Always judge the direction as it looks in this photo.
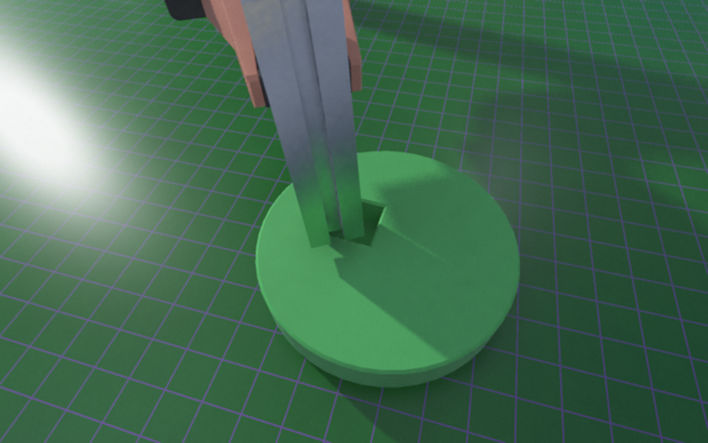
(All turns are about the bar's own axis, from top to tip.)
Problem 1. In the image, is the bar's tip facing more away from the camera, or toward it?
Away
